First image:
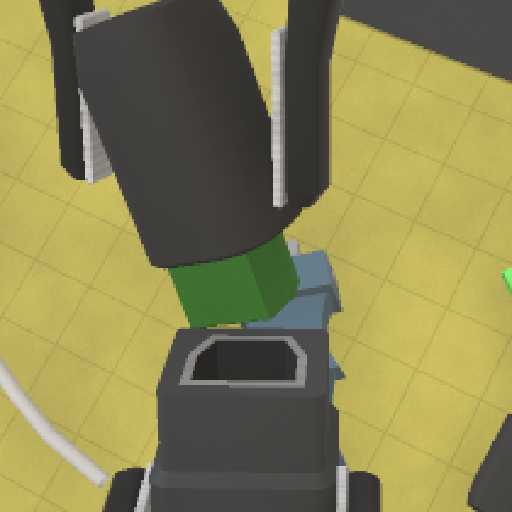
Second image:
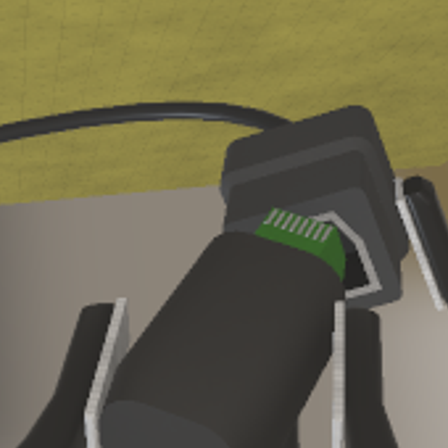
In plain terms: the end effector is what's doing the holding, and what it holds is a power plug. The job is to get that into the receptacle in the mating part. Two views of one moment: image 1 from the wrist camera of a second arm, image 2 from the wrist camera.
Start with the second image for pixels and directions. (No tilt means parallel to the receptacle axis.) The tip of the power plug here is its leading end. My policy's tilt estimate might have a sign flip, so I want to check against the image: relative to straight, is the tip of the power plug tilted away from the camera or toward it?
The tip is tilted toward the camera.
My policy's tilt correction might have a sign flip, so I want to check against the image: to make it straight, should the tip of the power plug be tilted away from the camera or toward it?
The tip should be tilted away from the camera.
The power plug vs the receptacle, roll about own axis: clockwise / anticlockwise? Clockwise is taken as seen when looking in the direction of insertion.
Clockwise
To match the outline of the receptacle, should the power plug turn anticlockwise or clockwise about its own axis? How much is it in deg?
Anticlockwise, 26 degrees
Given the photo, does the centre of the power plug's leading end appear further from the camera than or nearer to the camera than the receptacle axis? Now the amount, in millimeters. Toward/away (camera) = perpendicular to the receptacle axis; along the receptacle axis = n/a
Nearer, 5.4 mm
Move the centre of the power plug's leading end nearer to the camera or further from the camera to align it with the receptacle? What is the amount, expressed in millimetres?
Further, 5.4 mm
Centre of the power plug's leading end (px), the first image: (252, 305)
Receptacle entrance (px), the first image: (246, 360)
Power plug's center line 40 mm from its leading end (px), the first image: (144, 17)
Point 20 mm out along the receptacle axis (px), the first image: (243, 215)
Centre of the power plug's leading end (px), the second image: (300, 250)
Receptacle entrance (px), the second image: (313, 263)
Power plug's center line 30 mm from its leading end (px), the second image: (208, 395)
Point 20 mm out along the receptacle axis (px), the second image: (309, 350)
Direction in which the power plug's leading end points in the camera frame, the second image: [0.35, -0.45, 0.82]
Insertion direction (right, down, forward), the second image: [0.03, -0.43, 0.90]
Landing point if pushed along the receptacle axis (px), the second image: (302, 229)
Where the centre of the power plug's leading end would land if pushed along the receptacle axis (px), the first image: (253, 341)
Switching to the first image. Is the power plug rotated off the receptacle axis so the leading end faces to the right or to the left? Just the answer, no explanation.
Right
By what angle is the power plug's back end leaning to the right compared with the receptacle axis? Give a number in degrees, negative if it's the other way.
-18
